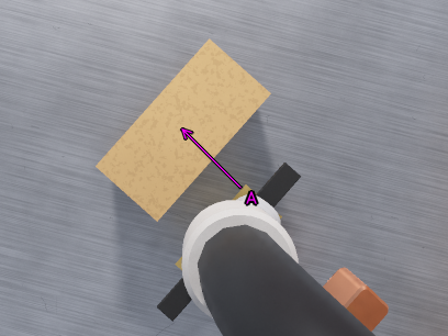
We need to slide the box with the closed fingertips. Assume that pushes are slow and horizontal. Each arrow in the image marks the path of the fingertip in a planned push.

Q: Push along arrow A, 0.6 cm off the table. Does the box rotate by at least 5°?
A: No
